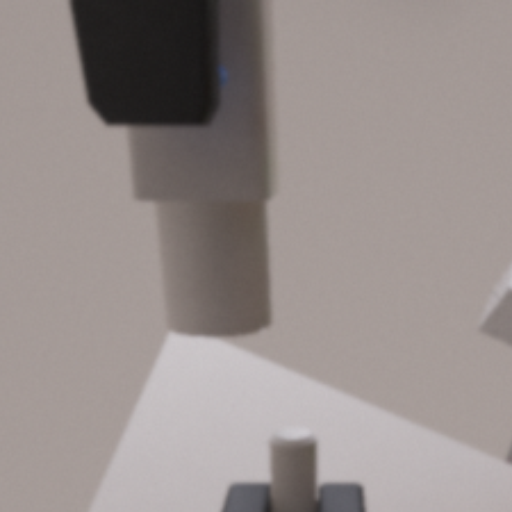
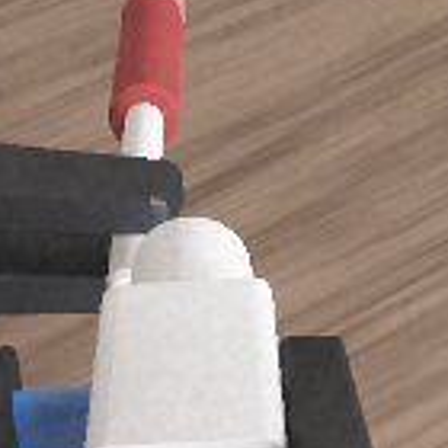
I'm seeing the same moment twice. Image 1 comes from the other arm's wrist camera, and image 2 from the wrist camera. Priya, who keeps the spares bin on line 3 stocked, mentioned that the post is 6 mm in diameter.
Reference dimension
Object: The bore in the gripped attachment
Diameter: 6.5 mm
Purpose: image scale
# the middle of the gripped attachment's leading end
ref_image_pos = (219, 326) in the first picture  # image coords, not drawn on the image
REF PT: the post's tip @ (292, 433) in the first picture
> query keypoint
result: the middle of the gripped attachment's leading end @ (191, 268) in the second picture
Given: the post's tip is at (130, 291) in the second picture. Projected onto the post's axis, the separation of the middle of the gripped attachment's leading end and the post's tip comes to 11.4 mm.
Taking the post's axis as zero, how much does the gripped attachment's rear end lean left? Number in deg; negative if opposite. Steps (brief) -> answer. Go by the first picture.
Leading end at (219, 326)
20 mm back along its center line: (207, 152)
If it were straight, that would be at (207, 152)
The difference has a component of 0.0 px right
At about 8.66 px/mm, that's 0.0 / 8.66 = 0.0 mm
Its rear end leans asin(0.0 / 20) = 0° that way
So: 0
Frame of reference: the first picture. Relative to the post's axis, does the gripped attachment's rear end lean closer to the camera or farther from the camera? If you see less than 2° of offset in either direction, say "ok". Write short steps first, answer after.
If it were straight, the gripped attachment would be seen about 78° from end-on
It's seen about 78° from end-on
Its rear end leans 78 - 78 = 0°
So: ok
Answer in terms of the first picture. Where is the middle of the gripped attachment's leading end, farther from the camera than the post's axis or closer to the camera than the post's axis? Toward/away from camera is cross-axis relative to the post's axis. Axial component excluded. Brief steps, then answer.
The first picture: leading end at (219, 326), post at (292, 433)
The second picture: leading end at (191, 268), post at (130, 291)
Let g be the gap along the axis, d the offset away from the first picture's camera, and s the offset to the right in the first picture
s ≈ -8.5 mm
In the first picture it looks 13.7 mm out along the axis: 0.95 g + 0.32 d + 0.01 s = 13.7
In the second picture it looks 6.7 mm across the axis (right is positive): 0.96 d + 0.28 s = 6.7
Solving: g = 11.3 mm, d = 9.5 mm
So: Farther
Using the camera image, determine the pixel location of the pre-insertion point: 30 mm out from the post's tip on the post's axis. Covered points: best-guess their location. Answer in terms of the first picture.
(284, 168)
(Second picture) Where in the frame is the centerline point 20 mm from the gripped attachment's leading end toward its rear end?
(190, 370)
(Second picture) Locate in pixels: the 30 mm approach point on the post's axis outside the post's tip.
(117, 440)
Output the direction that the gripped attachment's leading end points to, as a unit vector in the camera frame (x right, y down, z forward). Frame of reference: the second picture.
[0.00, -0.61, 0.79]
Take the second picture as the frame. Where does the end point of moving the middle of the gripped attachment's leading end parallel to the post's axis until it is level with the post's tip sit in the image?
(191, 220)
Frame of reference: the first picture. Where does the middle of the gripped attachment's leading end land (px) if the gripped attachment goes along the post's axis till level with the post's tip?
(225, 412)
